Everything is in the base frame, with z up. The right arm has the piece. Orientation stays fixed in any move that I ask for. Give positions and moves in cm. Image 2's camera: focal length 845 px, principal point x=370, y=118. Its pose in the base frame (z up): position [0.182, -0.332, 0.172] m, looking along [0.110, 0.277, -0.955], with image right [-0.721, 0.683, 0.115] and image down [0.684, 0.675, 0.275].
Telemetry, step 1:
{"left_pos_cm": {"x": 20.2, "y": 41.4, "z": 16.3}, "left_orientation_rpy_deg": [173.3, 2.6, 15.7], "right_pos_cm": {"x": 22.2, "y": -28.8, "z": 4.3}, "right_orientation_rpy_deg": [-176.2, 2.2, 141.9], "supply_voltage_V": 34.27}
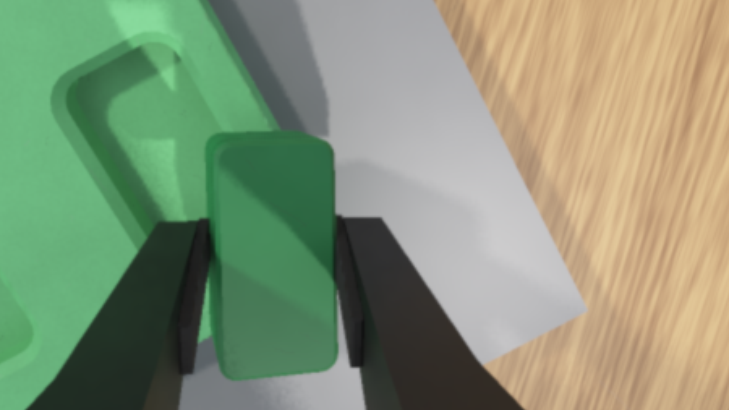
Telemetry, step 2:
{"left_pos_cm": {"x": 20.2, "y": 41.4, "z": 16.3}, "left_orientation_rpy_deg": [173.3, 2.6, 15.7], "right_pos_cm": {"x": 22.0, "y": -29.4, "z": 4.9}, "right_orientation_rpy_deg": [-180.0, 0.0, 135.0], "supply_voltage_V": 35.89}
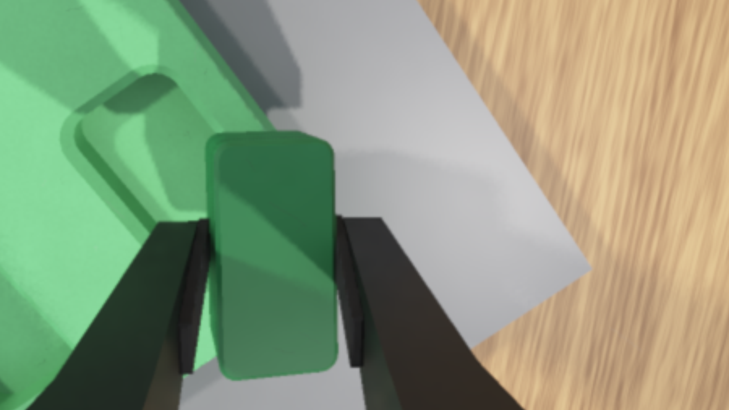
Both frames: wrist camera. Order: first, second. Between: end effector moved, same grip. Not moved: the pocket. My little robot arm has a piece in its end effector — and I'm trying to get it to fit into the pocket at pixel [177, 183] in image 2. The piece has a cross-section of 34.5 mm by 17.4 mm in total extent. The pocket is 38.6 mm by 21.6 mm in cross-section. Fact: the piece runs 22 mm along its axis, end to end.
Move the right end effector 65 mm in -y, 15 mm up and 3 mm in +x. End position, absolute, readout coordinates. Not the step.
{"x": 22.3, "y": -35.9, "z": 6.4}
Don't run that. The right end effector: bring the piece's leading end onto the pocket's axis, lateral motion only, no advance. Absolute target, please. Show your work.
Now at {"x": 22.0, "y": -29.4, "z": 4.9}
Move by {"x": 0.8, "y": -1.3, "z": 0.0}
x: 22.0 + 0.8 = 22.8
y: -29.4 - 1.3 = -30.7
z: 4.9 + 0.0 = 4.9
Final answer: {"x": 22.8, "y": -30.7, "z": 4.9}
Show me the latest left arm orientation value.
[173.3, 2.6, 15.7]
